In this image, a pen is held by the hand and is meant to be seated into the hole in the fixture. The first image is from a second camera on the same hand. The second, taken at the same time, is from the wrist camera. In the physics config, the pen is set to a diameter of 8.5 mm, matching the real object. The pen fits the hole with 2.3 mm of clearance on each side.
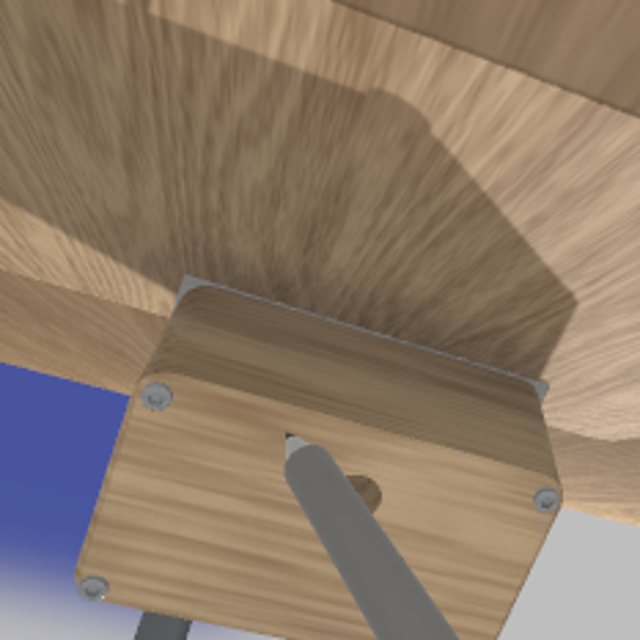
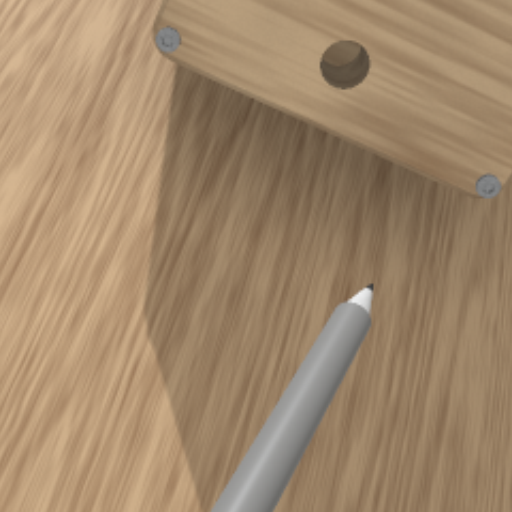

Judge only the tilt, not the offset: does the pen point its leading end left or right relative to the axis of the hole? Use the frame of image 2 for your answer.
Right

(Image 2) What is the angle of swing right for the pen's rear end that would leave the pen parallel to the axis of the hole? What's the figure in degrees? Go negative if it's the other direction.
21

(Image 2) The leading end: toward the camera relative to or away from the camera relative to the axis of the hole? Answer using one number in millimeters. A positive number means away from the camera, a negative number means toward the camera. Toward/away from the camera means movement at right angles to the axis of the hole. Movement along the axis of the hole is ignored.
44

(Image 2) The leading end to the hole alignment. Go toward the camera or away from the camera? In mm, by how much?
44 mm toward

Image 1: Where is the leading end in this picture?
[287, 434]

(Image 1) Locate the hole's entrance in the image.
[354, 497]

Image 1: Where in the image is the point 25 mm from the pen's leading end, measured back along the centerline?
[324, 493]

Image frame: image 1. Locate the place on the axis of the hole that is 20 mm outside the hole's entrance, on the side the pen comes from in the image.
[350, 550]

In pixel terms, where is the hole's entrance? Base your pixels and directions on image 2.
[344, 64]

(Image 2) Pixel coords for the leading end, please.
[371, 285]

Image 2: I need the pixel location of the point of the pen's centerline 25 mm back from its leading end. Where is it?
[337, 344]

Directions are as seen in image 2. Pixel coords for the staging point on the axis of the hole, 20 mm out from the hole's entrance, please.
[349, 81]

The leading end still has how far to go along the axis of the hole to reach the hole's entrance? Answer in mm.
41 mm

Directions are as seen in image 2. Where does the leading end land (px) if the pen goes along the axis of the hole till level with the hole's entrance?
[359, 218]

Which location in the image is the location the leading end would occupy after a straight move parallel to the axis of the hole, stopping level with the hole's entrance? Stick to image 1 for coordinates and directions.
[307, 338]

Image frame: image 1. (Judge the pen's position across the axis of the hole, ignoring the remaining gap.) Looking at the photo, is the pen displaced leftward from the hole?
Yes

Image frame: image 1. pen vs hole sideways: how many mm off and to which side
15 mm, left
